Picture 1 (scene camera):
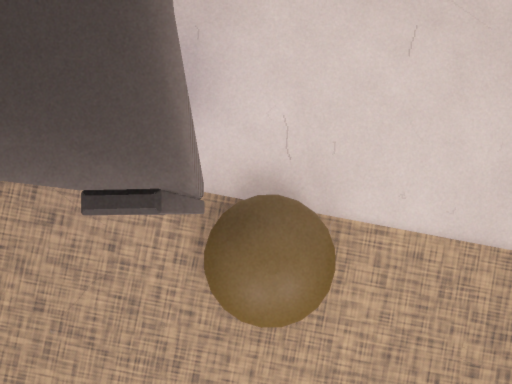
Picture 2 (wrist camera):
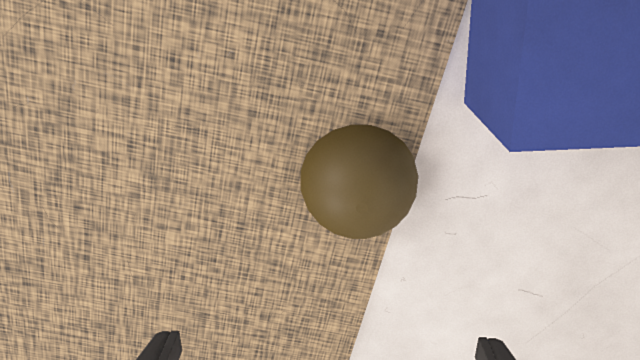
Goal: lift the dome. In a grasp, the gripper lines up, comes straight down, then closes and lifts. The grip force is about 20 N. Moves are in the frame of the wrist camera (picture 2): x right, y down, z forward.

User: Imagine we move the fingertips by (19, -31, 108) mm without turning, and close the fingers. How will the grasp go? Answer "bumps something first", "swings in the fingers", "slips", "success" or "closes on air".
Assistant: slips

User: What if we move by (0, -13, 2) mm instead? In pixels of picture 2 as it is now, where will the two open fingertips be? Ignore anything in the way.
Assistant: (183, 285) and (473, 291)

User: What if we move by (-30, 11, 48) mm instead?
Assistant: (137, 323) and (344, 327)

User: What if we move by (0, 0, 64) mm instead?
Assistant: (230, 283) and (420, 286)
